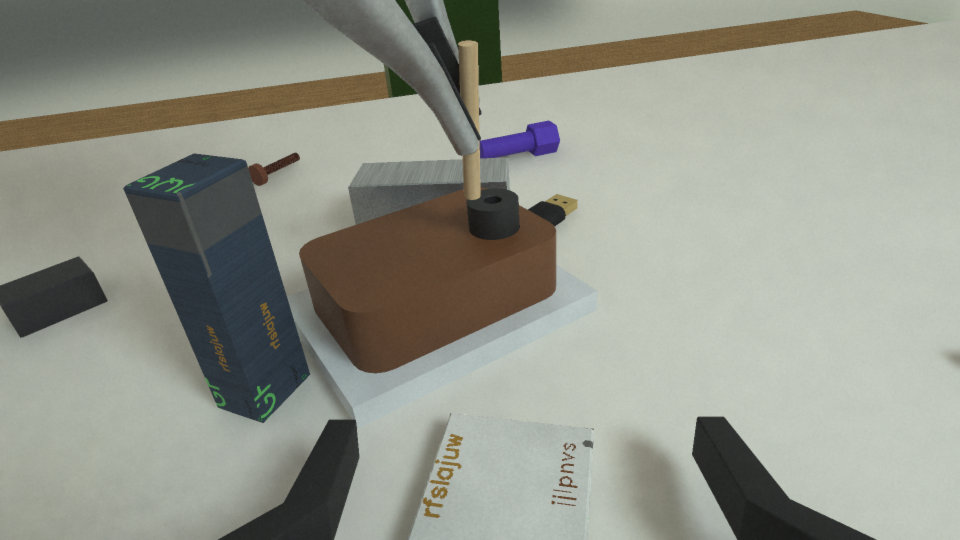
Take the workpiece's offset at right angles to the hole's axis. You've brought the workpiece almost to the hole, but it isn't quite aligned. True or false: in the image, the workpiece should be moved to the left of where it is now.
False
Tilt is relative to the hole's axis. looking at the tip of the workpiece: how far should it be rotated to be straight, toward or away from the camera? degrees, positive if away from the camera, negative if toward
-5°
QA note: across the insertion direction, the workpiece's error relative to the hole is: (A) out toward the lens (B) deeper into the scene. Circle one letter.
A
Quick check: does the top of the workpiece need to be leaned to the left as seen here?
Yes.
